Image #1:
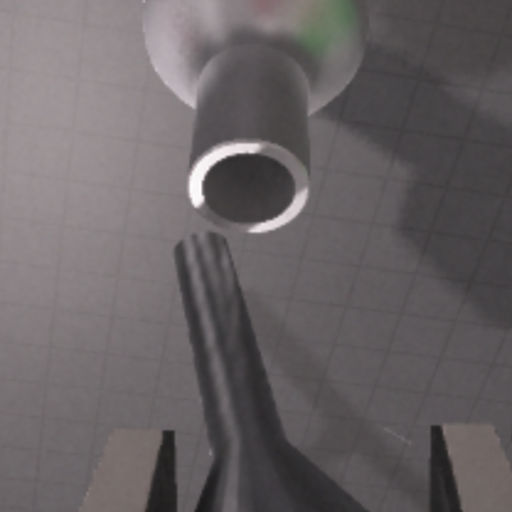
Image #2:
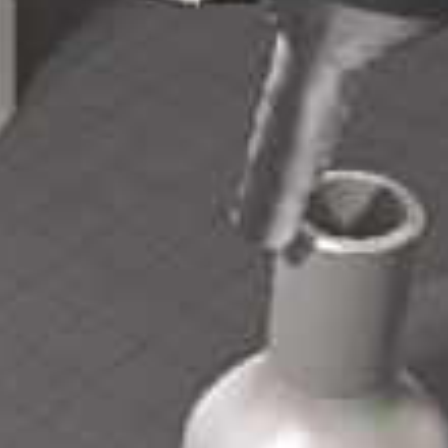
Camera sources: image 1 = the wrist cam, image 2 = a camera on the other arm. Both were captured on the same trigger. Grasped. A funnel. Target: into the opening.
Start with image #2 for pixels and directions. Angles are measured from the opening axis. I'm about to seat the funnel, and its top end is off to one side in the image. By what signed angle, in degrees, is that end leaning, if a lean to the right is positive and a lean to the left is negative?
9.2°
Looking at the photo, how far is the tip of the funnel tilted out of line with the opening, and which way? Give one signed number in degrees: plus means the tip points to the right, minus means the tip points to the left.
-9.2°
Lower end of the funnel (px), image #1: (200, 247)
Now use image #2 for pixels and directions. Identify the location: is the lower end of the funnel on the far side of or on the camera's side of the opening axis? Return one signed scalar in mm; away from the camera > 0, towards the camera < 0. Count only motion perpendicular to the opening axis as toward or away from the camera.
-6.7
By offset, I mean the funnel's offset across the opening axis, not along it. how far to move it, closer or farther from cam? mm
farther, 6.7 mm
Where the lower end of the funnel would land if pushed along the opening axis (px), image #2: (264, 231)
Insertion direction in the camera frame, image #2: [-0.01, 0.77, 0.64]
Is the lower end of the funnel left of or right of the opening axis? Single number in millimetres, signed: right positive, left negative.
-10.1
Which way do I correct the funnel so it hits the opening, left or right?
right
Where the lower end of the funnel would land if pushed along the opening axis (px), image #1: (200, 240)
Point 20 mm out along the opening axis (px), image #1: (243, 293)
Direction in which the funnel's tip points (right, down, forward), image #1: [-0.27, -0.74, 0.62]
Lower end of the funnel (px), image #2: (265, 221)
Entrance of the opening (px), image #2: (352, 207)
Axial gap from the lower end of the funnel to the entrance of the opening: 1.5 mm
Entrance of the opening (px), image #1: (248, 189)
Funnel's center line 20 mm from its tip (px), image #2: (302, 111)
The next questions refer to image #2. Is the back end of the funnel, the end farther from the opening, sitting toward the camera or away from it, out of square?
Toward the camera
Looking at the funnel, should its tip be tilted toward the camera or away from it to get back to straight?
toward
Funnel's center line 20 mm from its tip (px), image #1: (230, 370)
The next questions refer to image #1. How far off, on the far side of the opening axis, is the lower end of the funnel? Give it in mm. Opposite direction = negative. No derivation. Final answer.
10.4
